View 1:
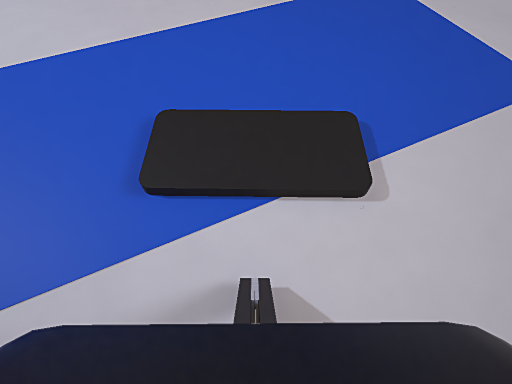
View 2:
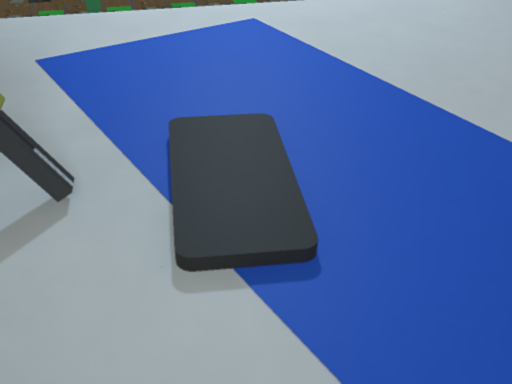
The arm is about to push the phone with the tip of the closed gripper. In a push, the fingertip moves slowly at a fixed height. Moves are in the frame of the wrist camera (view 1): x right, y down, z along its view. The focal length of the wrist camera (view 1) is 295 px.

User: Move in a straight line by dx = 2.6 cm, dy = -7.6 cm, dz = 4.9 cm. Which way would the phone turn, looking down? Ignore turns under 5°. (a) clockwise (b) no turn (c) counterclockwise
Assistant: c

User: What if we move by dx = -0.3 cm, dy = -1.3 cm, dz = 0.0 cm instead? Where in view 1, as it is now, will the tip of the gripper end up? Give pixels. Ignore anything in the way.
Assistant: (250, 264)

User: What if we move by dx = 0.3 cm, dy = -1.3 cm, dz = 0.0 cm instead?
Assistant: (260, 263)
